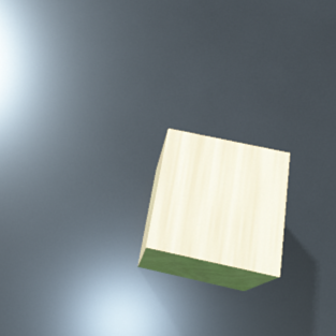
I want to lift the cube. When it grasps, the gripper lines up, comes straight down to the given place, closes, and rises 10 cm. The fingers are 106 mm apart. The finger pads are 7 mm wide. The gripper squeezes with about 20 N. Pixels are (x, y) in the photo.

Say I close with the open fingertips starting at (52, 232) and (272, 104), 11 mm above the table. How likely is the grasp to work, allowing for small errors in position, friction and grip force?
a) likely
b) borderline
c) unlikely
c
